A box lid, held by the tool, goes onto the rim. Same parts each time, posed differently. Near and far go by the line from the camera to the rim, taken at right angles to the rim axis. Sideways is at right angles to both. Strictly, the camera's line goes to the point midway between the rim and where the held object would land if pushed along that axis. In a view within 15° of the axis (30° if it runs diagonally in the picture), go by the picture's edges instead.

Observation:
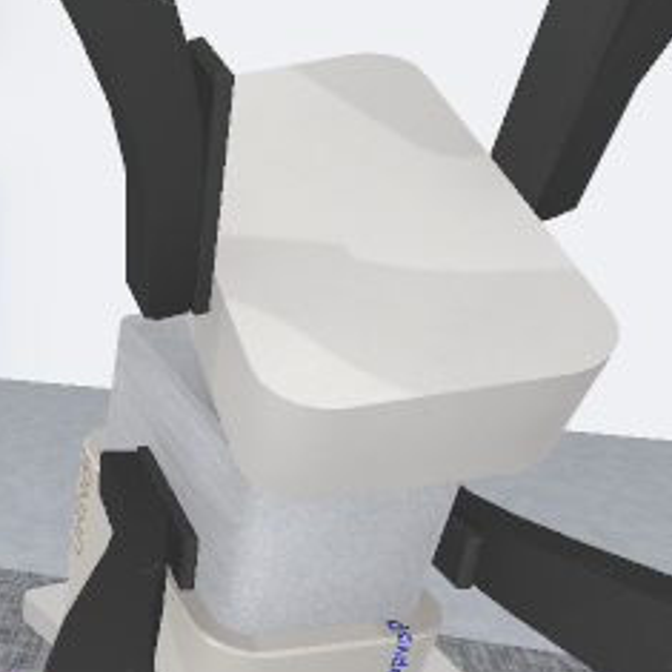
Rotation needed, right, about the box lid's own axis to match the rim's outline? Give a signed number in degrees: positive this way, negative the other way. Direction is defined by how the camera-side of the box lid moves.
7

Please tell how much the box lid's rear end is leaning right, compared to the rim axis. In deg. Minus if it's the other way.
0

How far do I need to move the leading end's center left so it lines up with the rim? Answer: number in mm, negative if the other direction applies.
5
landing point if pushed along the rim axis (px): (297, 405)

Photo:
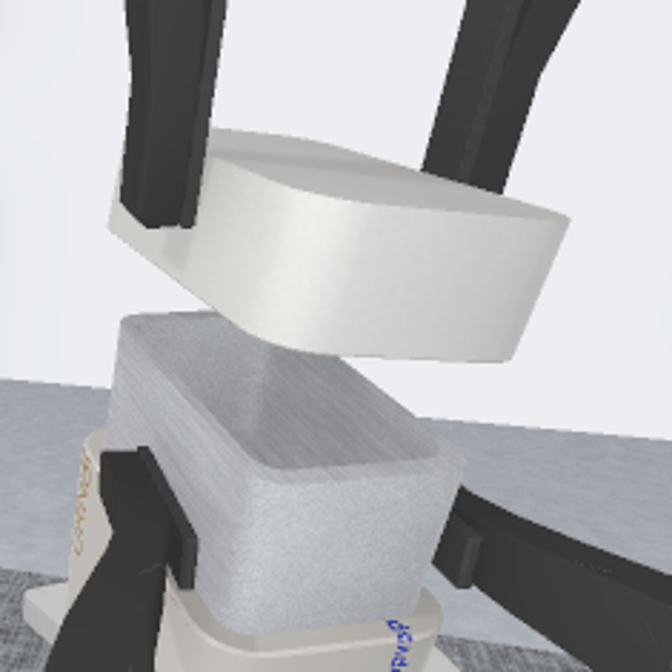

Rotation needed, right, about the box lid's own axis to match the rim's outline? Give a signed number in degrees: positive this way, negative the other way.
0

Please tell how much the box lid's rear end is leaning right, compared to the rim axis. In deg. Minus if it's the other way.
4

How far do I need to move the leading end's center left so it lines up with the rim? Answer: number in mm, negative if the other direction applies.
-2
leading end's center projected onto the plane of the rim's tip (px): (259, 371)

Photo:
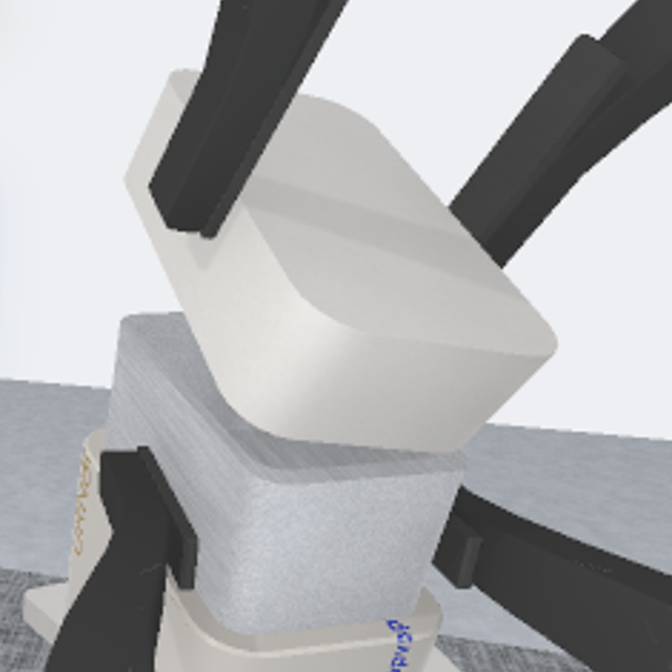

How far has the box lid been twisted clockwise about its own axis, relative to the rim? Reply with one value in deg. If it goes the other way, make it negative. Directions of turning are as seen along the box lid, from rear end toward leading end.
1

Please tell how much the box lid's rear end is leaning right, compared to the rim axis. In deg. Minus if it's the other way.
19

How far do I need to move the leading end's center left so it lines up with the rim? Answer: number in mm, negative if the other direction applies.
-2
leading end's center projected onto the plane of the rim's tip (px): (259, 372)

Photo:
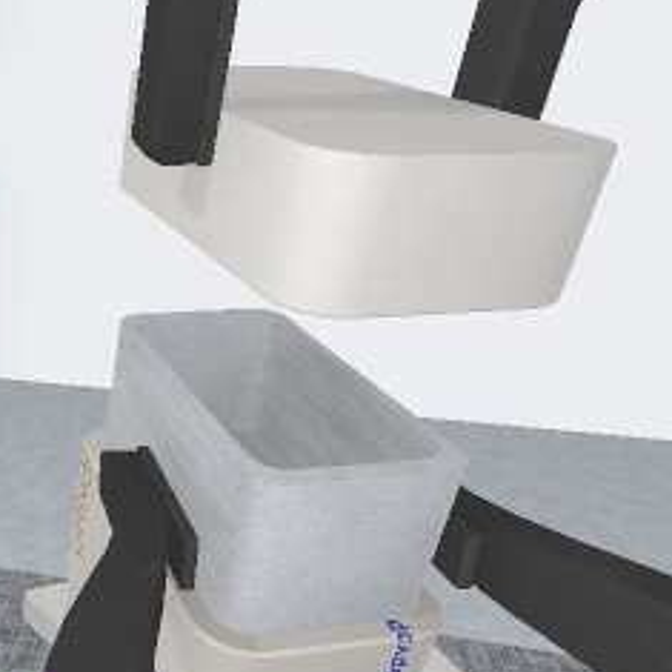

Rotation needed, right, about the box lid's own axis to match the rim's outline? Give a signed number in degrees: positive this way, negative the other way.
0

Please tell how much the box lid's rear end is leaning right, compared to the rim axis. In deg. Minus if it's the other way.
0

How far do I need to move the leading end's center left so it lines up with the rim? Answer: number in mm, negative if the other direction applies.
0
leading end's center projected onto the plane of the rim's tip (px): (269, 380)

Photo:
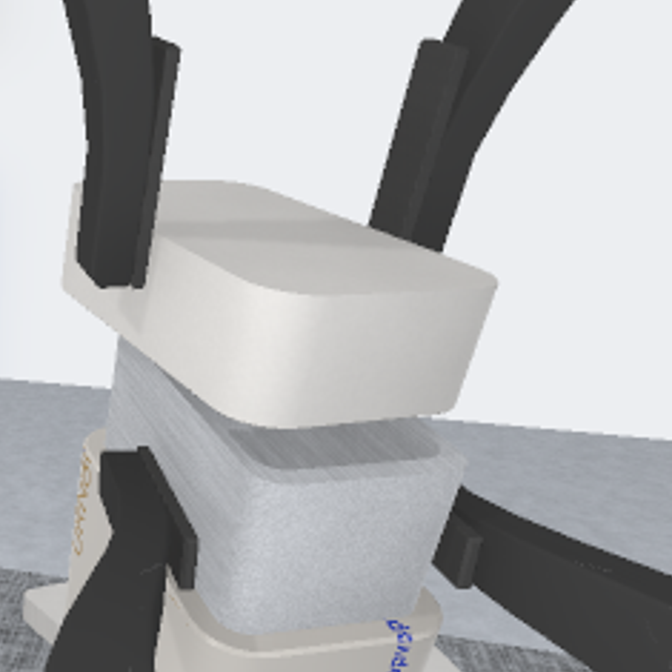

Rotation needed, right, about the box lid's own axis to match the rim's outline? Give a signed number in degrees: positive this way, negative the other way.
-7

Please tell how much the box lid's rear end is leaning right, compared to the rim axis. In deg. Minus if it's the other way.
1

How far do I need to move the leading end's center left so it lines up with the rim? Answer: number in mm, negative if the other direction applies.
-7
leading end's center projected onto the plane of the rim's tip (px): (226, 362)
